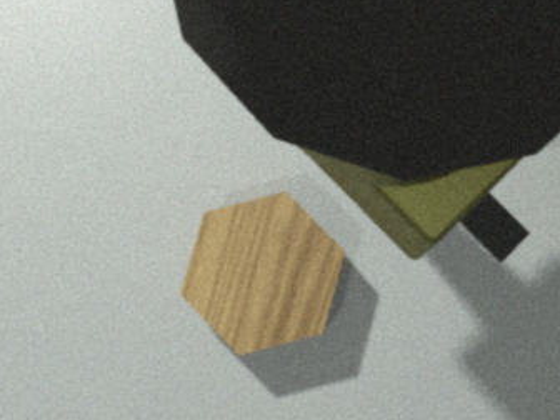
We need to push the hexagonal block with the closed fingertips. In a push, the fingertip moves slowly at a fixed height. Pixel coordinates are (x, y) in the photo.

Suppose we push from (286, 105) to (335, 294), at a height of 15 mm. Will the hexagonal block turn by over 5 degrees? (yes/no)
yes
